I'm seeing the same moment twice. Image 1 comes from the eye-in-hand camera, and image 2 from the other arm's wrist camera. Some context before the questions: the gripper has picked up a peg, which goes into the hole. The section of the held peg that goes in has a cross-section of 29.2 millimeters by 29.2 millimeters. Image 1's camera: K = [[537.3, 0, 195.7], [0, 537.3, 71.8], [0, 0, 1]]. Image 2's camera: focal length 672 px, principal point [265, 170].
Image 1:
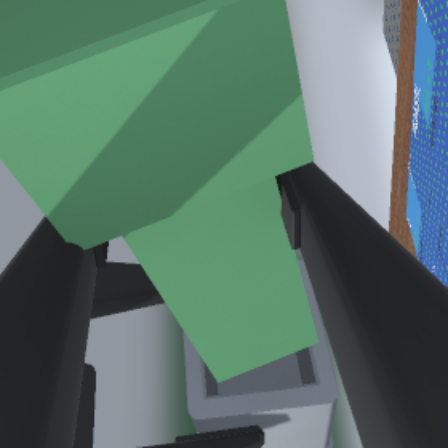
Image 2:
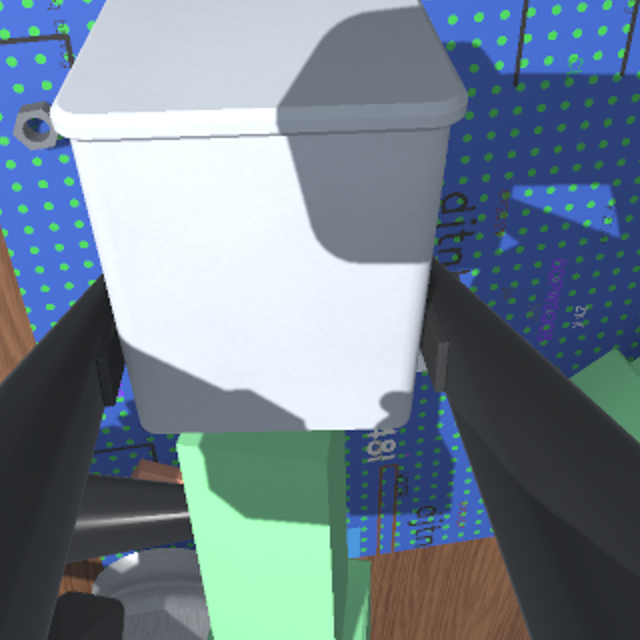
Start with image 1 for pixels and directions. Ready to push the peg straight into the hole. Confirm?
No. Tilt the peg's back end 8° right, pivoting on its tip. Twist it 11° clockwise, as seen from its back end. Move the peg 2 mm away from the camera. Then guide it straight in.
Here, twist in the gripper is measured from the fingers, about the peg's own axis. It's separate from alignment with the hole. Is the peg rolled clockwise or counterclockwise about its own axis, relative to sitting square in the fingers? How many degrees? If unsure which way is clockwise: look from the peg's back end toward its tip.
Counterclockwise, 11°
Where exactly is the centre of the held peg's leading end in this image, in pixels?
[250, 311]
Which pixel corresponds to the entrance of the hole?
[252, 331]
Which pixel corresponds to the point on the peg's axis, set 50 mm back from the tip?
[210, 218]
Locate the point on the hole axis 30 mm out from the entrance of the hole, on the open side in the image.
[247, 289]
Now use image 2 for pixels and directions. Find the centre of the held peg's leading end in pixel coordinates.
[265, 395]
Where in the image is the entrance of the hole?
[273, 326]
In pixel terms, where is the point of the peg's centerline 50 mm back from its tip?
[280, 545]
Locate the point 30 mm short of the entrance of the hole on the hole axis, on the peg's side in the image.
[278, 421]
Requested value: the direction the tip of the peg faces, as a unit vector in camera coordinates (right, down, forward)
[-0.07, -0.88, -0.47]
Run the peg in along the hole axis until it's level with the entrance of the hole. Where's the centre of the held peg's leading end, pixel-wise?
[260, 326]
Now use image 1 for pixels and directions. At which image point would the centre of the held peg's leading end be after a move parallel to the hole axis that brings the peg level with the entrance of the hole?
[254, 339]
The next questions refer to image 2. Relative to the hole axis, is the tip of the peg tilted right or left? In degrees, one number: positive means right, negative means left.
-2
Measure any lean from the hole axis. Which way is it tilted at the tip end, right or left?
left
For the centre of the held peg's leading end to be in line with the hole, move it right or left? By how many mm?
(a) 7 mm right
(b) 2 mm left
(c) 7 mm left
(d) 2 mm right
d
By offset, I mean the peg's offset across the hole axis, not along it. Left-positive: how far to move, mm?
-2 mm
